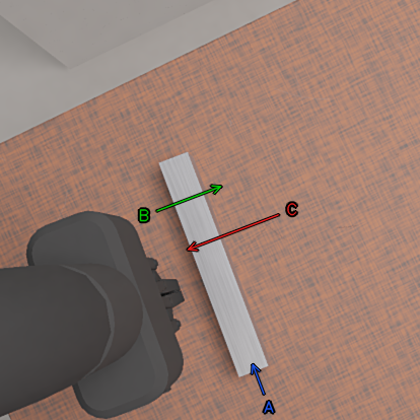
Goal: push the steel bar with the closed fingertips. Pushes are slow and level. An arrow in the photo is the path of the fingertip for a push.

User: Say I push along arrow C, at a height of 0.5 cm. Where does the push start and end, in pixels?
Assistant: From (278, 214) to (188, 249)

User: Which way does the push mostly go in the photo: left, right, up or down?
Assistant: left

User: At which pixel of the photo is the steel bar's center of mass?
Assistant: (215, 263)

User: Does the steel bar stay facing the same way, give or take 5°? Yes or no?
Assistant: No
